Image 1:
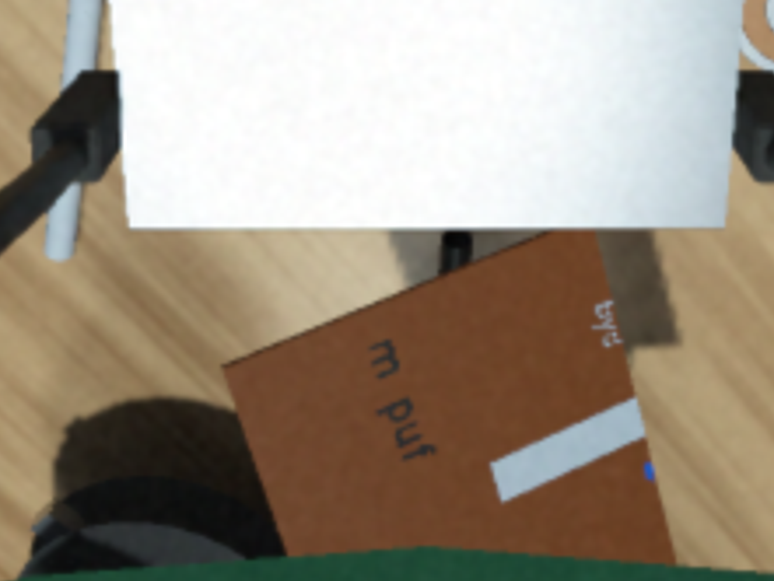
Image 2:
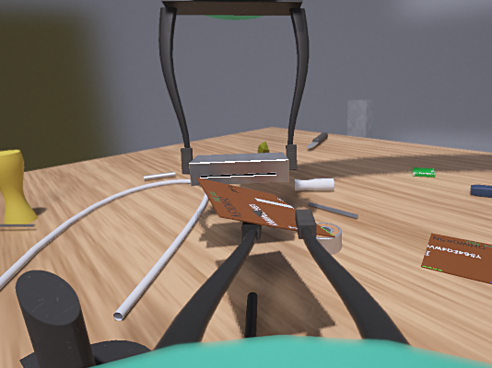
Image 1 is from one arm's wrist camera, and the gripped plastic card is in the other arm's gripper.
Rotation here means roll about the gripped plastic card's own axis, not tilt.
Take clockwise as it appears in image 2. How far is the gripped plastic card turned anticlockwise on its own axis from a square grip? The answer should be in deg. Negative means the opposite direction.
-18
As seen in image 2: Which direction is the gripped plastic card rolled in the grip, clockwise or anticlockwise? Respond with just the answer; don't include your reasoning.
Clockwise
